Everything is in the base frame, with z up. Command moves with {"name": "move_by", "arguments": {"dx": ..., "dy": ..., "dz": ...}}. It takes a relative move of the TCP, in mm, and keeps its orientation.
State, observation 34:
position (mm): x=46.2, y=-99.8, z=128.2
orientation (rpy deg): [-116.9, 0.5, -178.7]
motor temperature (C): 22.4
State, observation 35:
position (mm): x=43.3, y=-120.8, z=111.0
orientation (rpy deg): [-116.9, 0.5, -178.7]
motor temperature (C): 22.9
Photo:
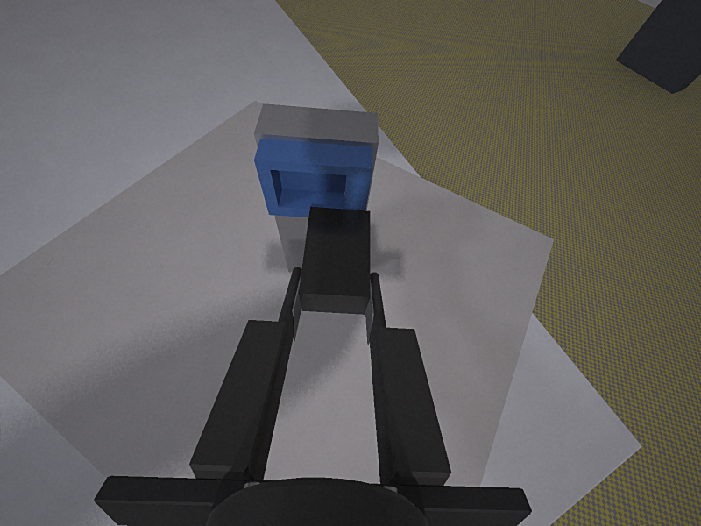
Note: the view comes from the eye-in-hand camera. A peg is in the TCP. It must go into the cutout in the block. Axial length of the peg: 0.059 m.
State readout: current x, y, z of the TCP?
x=43.3, y=-120.8, z=111.0
